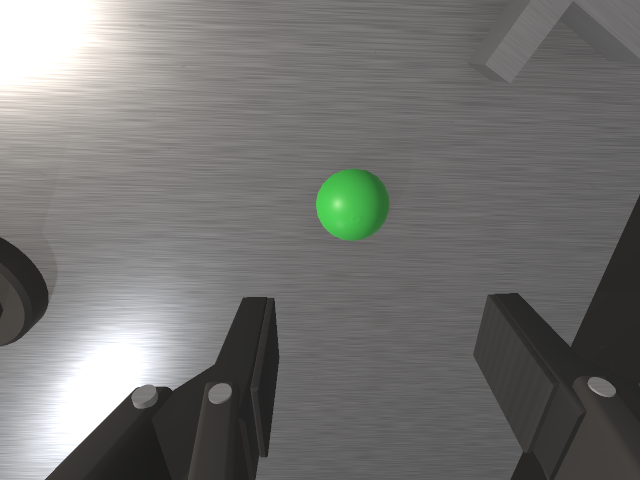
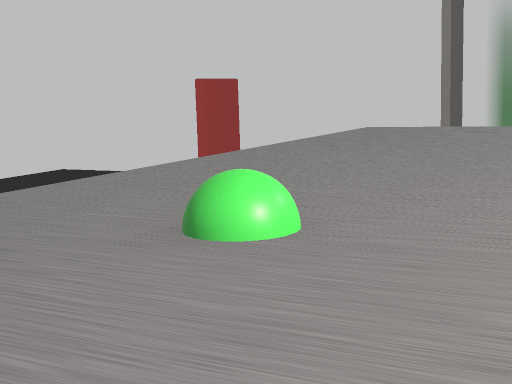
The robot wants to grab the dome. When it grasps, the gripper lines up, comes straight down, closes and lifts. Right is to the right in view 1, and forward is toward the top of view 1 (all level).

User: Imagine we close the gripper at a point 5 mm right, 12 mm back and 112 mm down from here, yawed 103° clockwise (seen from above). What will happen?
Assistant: It slips out of the fingers as they lift.
